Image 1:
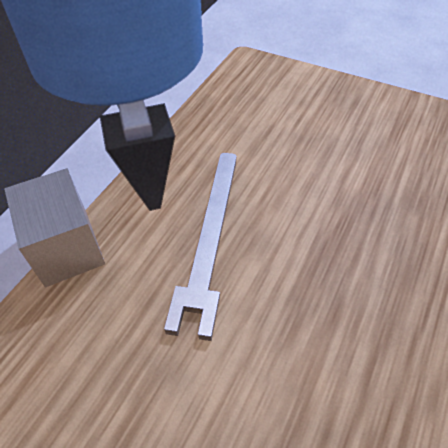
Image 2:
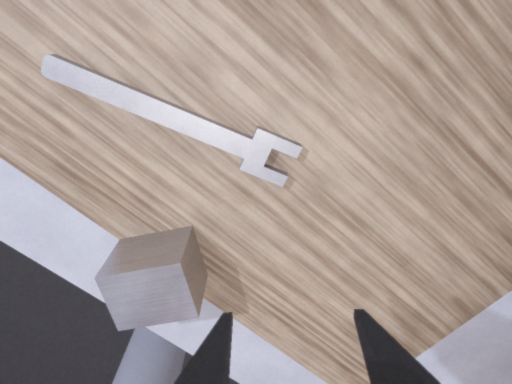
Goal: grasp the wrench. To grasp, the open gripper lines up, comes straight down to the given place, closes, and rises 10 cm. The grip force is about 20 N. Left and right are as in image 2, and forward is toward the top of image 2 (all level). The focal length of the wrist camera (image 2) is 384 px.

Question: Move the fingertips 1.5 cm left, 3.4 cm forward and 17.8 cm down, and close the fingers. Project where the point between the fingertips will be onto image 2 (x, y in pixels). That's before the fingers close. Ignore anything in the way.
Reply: (258, 130)

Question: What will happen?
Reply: A finger hits the wrench on the way in.

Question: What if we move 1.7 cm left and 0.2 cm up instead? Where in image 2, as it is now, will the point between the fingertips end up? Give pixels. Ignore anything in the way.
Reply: (251, 316)

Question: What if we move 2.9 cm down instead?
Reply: (288, 273)

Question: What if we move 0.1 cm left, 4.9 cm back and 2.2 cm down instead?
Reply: (283, 358)

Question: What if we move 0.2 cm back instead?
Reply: (292, 318)

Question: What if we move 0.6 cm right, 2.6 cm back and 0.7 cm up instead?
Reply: (306, 373)

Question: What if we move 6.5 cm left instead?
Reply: (140, 313)
